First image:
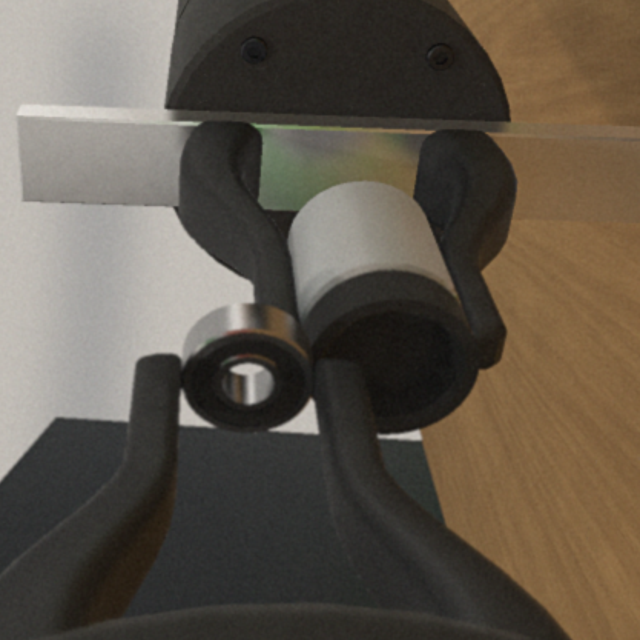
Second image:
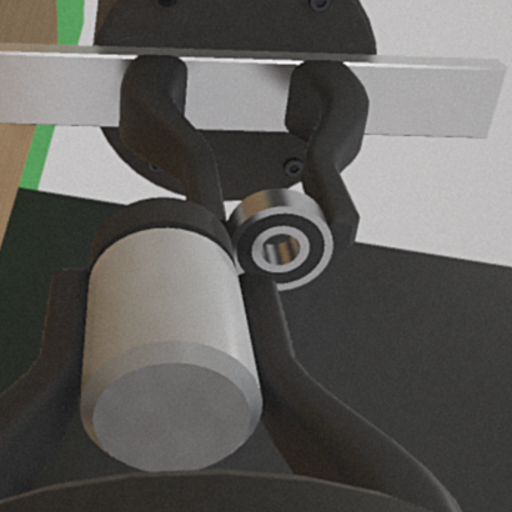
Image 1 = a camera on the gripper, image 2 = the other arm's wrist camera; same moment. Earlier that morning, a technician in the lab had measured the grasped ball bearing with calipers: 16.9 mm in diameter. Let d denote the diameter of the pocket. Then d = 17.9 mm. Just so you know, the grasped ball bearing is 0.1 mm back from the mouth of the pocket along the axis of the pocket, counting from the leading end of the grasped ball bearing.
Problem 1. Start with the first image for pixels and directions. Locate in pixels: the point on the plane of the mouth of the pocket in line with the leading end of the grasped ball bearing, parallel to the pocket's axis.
(246, 354)
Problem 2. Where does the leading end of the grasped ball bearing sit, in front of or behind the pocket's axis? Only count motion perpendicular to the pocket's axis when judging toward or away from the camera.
In front
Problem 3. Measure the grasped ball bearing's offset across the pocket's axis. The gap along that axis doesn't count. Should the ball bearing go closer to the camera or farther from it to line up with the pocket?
Farther
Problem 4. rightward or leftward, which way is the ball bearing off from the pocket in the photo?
leftward
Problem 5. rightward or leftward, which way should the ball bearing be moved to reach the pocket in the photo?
rightward
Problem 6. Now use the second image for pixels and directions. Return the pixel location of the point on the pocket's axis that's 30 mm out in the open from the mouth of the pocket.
(155, 160)
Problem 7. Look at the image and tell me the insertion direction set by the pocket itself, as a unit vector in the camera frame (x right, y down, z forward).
[0.01, 0.45, -0.89]
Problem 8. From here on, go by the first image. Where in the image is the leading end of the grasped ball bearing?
(246, 355)
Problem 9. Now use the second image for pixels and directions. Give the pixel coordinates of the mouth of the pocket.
(161, 255)
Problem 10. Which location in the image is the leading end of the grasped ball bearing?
(280, 249)
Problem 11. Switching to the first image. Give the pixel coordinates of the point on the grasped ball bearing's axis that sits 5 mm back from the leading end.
(247, 381)
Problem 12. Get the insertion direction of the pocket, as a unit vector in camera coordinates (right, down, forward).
[0.02, -0.45, 0.89]
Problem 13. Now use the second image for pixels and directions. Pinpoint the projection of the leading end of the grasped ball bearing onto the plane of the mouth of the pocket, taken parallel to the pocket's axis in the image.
(280, 250)
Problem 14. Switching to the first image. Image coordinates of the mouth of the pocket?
(391, 370)
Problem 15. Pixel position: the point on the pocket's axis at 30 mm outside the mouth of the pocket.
(443, 568)
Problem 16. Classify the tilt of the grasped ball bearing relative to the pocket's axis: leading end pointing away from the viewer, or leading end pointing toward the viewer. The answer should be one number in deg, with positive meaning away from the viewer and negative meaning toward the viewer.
0
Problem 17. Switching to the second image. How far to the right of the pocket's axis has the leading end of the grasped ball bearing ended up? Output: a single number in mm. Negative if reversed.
19
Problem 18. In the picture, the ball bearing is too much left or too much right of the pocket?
Too much right
